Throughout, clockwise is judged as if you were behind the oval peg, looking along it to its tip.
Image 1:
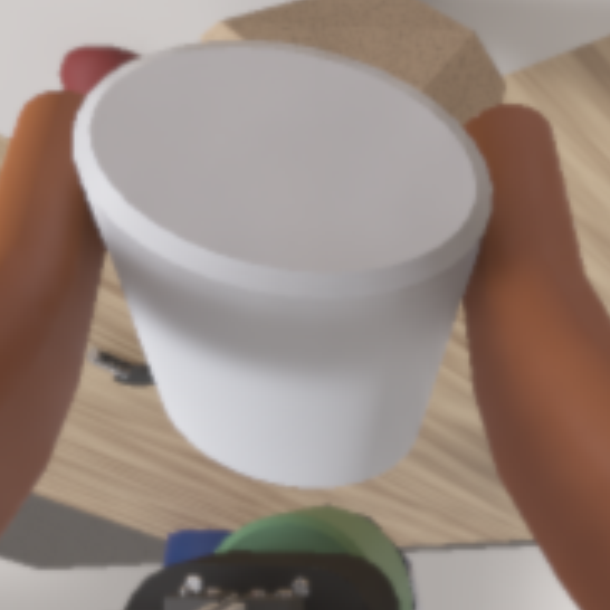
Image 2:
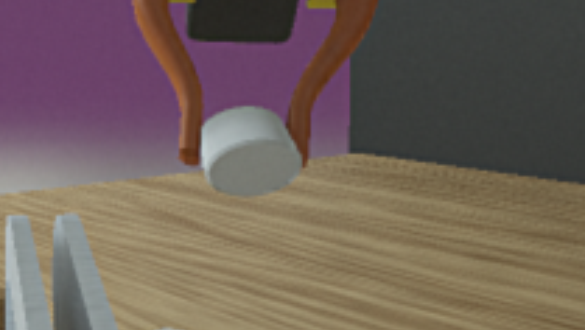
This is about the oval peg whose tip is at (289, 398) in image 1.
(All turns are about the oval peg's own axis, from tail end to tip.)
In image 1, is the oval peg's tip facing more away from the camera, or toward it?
Away
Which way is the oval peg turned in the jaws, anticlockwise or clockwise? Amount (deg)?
Clockwise, 12 degrees
